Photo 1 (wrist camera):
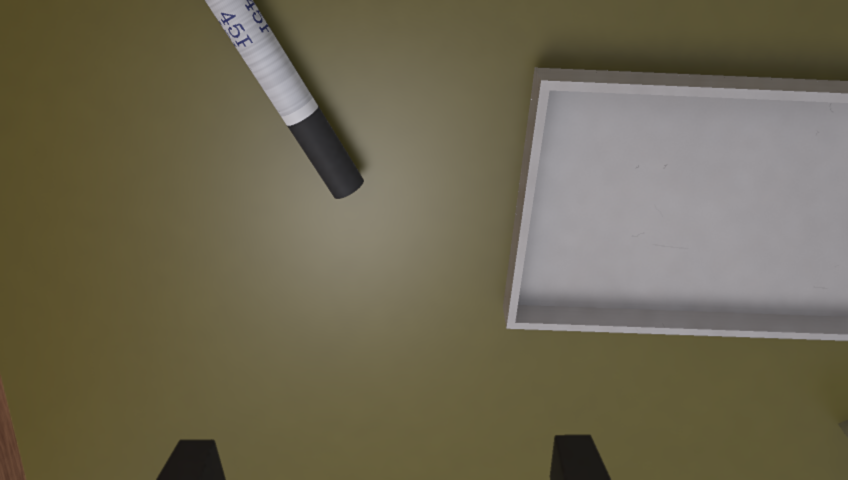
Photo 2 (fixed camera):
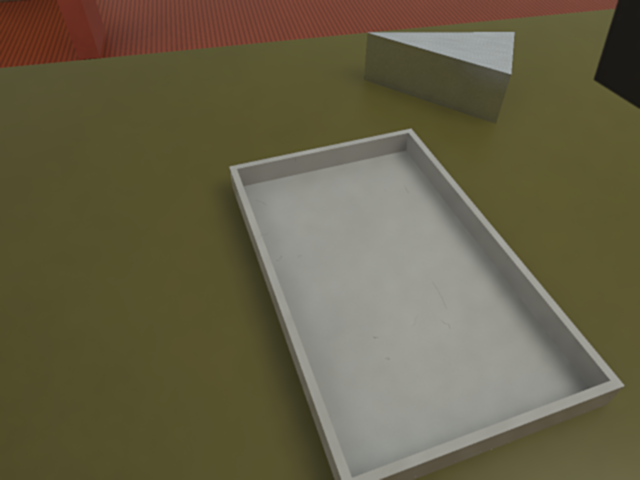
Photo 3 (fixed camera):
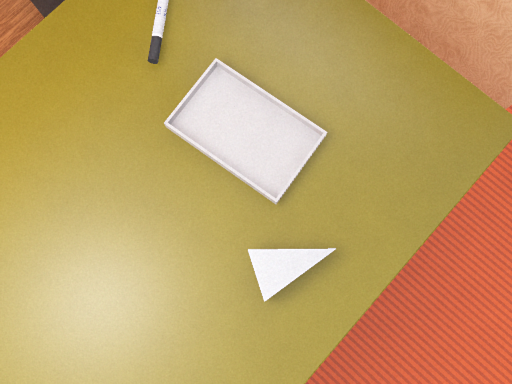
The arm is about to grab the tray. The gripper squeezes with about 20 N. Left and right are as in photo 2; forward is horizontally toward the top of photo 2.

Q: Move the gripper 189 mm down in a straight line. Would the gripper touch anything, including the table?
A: Yes
